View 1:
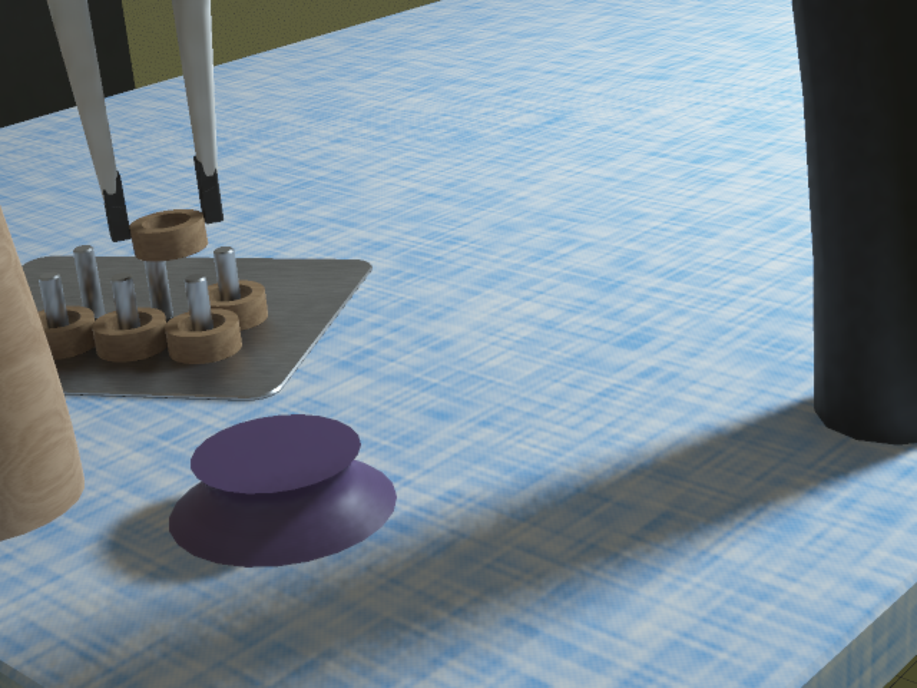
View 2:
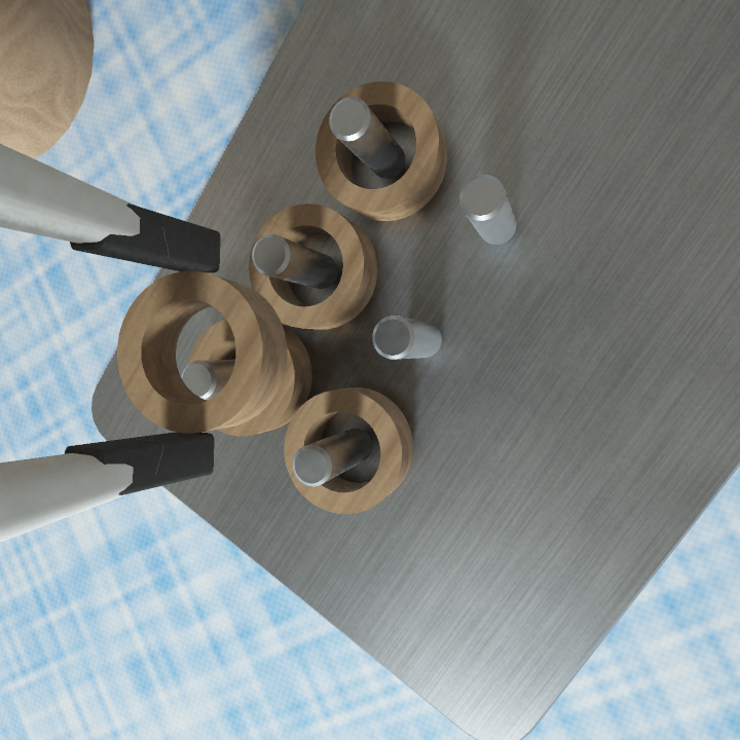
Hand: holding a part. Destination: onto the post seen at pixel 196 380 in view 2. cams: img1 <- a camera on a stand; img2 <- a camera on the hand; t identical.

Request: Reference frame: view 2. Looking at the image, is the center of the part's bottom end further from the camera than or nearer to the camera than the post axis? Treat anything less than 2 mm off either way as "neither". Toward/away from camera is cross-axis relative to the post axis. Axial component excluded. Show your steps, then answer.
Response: View 2: leading end at [218, 354], post at [196, 380]
View 1: leading end at [171, 249], post at [194, 277]
Let g be the gap along the axis, d the offset away from view 2's camera, and s the offset downward in view 2
s ≈ -5.3 mm
In view 2 it looks -4.6 mm out along the axis: 0.52 g + 0.85 d + 0.03 s = -4.6
In view 1 it looks 12.3 mm out along the axis: 0.94 g - 0.33 d + 0.07 s = 12.3
Solving: g = 9.6 mm, d = -11.1 mm
Answer: Nearer
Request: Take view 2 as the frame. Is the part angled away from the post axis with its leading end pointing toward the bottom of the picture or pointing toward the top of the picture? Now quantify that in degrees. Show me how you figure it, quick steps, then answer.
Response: Leading end at [218, 354]
10 mm back along its center line: [192, 352]
If it were straight, that would be at [191, 354]
The difference has a component of 1.8 px toward the top of the picture
At about 5.45 px/mm, that's 1.8 / 5.45 = 0.3 mm
Its back end leans asin(0.3 / 10) = 2° that way, so its leading end points toward the bottom of the picture
Answer: Down, 2°
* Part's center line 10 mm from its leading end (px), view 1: [167, 225]
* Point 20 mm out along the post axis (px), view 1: [187, 229]
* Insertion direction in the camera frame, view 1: [0.07, 0.92, 0.39]
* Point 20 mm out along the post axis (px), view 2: [139, 385]
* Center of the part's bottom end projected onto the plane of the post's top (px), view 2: [241, 353]
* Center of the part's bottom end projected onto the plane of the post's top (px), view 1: [175, 271]
